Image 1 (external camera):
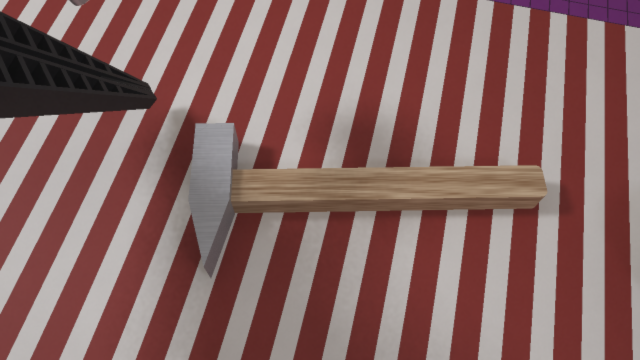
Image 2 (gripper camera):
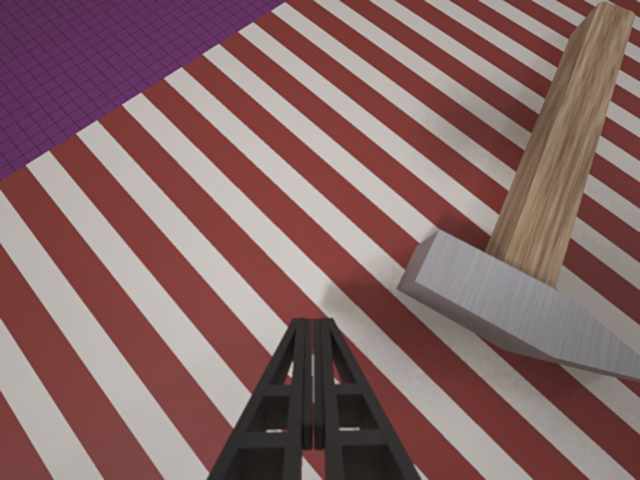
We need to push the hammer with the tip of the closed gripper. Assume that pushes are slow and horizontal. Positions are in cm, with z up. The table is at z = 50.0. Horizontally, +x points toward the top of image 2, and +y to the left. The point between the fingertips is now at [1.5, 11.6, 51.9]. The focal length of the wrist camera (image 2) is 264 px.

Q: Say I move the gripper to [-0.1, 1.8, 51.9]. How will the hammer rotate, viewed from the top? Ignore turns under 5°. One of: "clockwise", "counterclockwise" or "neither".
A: neither

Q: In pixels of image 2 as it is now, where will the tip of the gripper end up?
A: [598, 377]
